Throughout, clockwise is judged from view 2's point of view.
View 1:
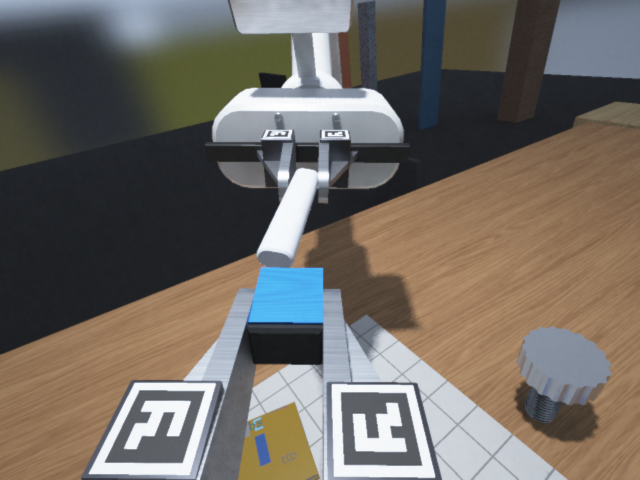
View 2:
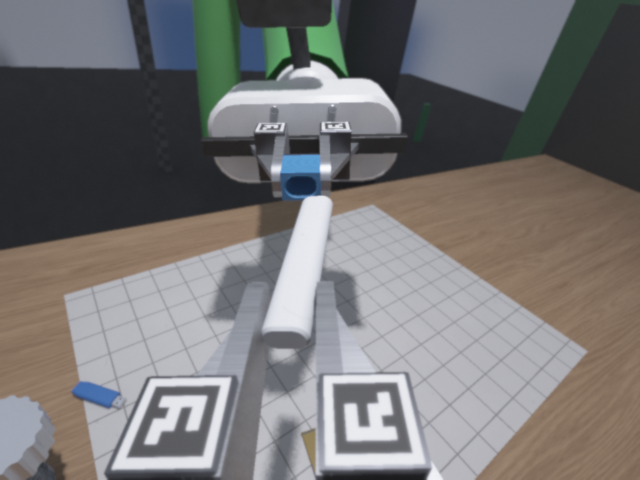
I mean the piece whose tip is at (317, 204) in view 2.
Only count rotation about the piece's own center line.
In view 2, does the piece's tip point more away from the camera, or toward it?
Away
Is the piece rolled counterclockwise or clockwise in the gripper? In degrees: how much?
6.5° counterclockwise
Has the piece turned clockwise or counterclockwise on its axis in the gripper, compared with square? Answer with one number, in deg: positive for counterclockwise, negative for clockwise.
6.5
